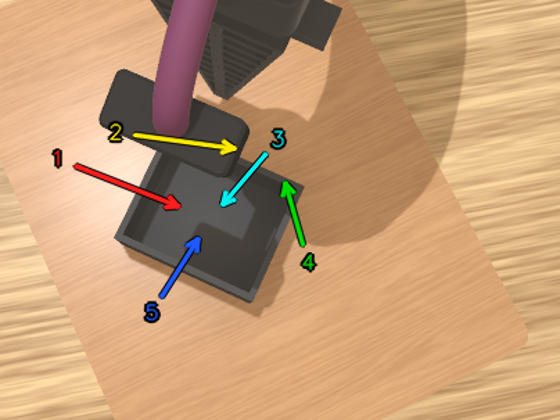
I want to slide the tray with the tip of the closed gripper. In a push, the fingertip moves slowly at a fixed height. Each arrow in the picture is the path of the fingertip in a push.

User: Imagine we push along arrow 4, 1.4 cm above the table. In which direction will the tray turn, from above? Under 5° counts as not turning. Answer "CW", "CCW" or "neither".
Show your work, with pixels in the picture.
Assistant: The push goes from (302, 244) to (285, 183).
In the picture, it goes mostly up.
The center of mass is at (210, 217).
The push's line passes right of the center of mass.
Pushing up, right of the center of mass, turns it counterclockwise.
Answer: CCW
